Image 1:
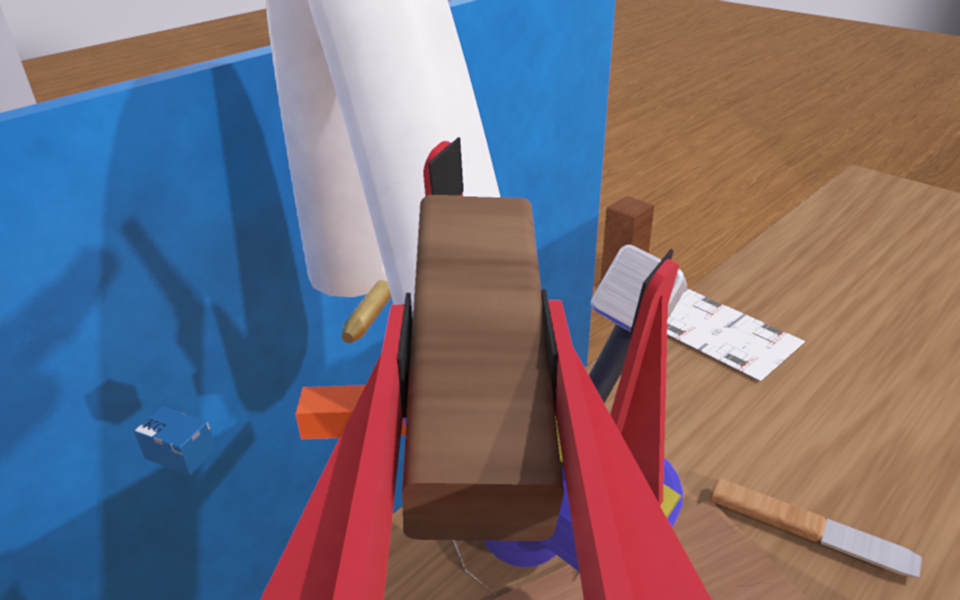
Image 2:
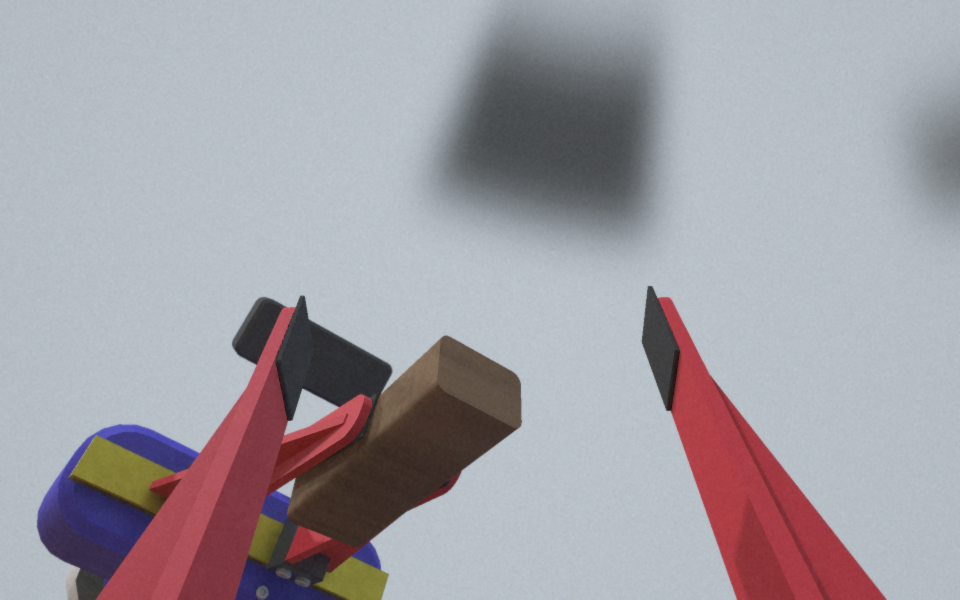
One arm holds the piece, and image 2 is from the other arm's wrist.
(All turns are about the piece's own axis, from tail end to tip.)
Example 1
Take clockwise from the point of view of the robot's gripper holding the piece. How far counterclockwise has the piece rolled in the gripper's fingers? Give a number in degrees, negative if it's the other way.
-4
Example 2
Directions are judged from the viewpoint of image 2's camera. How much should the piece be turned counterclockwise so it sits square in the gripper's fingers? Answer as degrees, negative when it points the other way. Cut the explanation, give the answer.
-4
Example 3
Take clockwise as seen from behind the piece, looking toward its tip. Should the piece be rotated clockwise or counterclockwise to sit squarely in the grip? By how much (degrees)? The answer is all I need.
Counterclockwise, 4 degrees
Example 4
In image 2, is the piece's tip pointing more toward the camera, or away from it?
Toward
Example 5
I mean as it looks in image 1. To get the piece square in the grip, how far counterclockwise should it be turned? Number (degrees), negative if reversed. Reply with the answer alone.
4
